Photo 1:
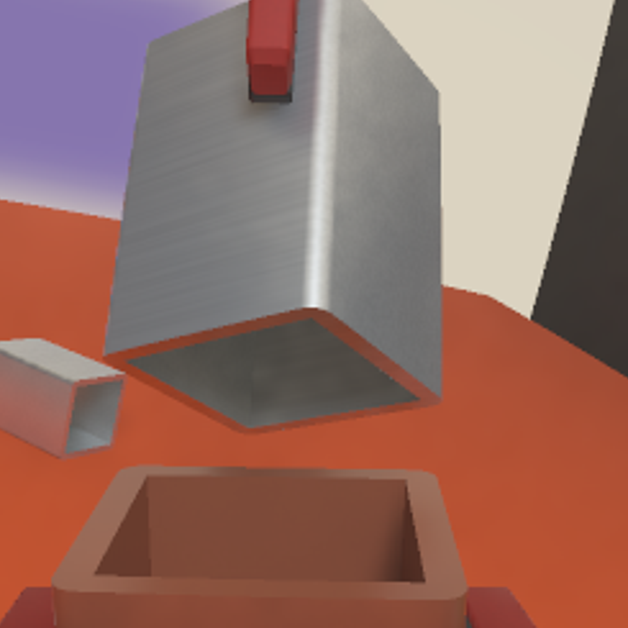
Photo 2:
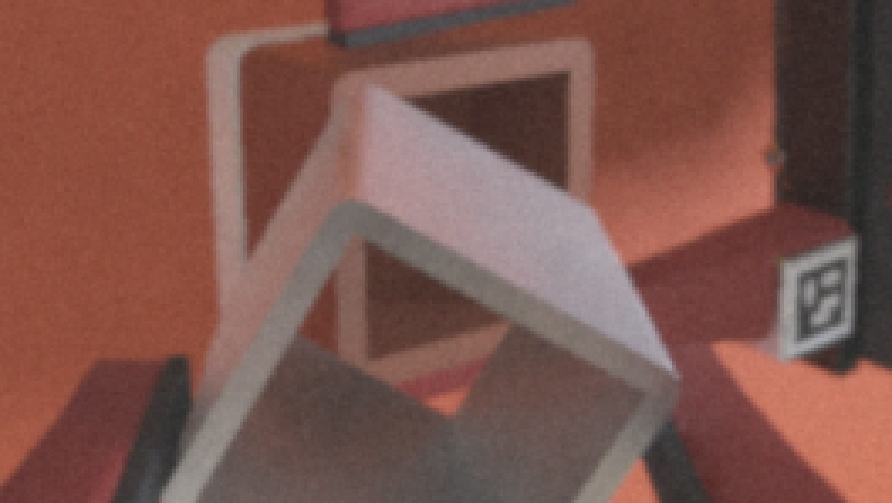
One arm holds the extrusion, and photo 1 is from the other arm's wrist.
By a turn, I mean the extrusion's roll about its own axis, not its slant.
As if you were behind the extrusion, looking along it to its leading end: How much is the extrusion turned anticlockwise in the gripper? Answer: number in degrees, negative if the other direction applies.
-31.5
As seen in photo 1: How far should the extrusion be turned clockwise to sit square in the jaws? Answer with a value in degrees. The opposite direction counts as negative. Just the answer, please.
31.5
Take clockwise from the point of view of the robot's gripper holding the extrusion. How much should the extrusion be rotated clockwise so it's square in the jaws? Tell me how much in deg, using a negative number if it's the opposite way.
-31.5
